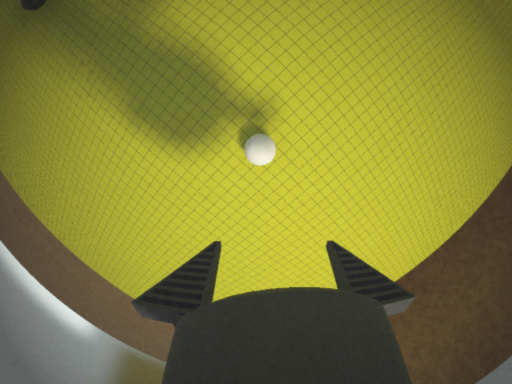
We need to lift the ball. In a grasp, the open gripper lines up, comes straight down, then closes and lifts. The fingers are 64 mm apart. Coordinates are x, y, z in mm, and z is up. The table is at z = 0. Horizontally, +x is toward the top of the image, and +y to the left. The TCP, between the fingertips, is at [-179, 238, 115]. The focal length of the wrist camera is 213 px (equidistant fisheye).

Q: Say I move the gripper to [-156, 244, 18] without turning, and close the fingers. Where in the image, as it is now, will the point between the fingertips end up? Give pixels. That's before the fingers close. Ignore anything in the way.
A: [262, 156]

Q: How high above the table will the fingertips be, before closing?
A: 18 mm

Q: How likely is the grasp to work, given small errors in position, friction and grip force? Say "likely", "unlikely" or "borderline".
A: borderline

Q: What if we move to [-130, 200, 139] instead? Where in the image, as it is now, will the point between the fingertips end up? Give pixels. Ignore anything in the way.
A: [372, 192]

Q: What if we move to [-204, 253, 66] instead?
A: [251, 228]
